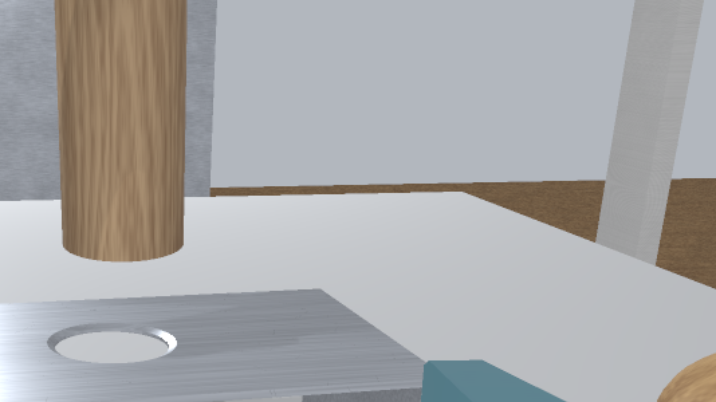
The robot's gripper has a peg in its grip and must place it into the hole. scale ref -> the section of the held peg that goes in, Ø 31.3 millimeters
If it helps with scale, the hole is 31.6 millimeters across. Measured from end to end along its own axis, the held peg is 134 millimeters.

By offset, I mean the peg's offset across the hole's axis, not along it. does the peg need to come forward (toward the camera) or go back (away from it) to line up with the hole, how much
back, 7.6 mm
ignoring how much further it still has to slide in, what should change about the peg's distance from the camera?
make it farther
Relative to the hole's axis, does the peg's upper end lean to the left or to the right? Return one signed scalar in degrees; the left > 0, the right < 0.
1
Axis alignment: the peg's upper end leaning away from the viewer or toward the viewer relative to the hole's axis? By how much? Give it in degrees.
toward, 5 degrees
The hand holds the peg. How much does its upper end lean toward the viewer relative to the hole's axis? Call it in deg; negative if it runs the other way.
5
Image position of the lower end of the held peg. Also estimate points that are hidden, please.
(123,242)
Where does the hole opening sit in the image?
(111,341)
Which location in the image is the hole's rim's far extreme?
(112,324)
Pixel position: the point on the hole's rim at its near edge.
(111,360)
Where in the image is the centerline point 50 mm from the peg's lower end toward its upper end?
(121,41)
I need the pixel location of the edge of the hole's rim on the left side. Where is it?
(54,341)
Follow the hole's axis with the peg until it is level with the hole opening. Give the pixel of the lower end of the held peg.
(122,350)
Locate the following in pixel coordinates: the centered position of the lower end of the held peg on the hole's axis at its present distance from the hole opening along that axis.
(112,236)
